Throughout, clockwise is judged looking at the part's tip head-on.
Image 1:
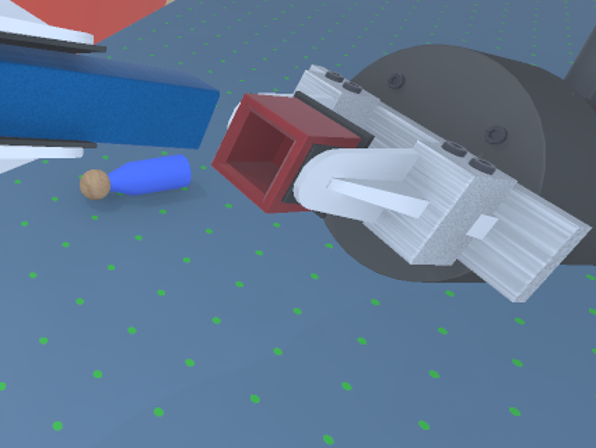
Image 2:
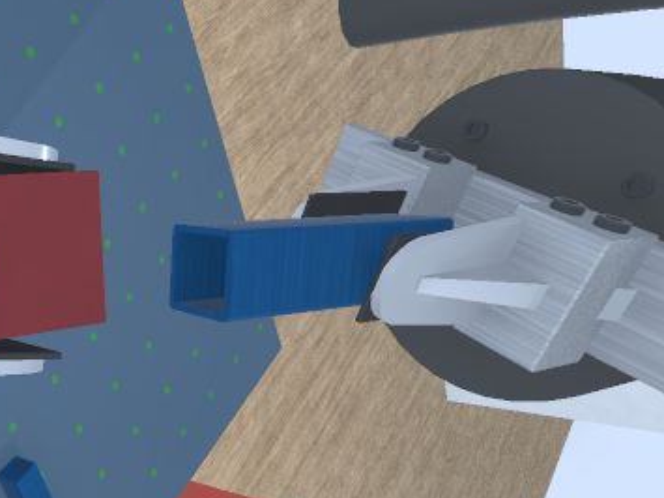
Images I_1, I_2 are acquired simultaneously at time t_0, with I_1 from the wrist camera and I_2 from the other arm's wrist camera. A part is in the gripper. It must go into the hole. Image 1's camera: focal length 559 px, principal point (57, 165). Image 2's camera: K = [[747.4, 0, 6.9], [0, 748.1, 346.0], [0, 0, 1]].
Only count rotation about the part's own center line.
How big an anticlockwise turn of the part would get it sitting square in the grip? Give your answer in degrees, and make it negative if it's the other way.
-19
